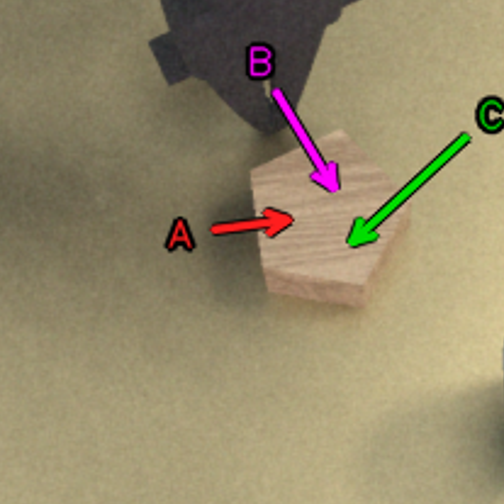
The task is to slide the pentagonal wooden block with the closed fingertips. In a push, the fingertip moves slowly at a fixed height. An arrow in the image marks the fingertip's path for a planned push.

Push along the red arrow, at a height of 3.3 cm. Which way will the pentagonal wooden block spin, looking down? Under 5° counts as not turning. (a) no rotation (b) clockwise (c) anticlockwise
a
